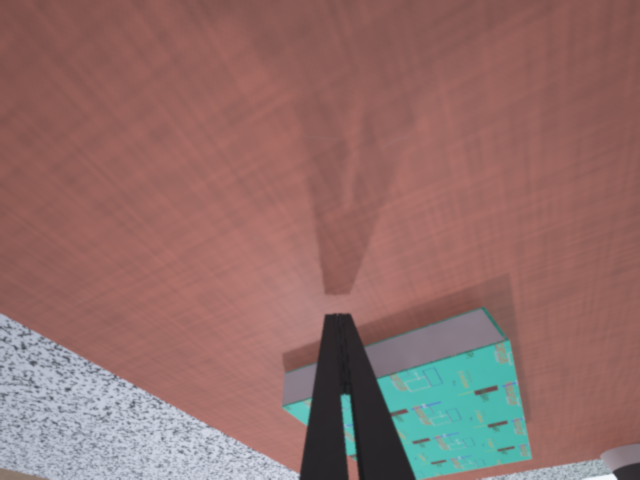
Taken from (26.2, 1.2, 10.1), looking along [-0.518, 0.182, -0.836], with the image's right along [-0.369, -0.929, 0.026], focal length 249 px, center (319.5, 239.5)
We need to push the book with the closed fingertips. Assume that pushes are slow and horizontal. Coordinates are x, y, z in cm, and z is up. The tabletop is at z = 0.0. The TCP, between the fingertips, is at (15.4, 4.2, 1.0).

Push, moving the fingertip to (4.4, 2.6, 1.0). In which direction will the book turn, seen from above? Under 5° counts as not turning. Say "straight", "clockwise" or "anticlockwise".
straight

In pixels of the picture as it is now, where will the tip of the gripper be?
(404, 400)

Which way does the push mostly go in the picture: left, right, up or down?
down

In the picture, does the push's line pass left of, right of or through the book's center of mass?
Through it

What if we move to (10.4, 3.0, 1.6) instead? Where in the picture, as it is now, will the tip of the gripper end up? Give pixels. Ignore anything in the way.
(382, 368)

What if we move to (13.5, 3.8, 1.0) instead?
(356, 336)

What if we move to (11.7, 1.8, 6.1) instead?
(426, 448)
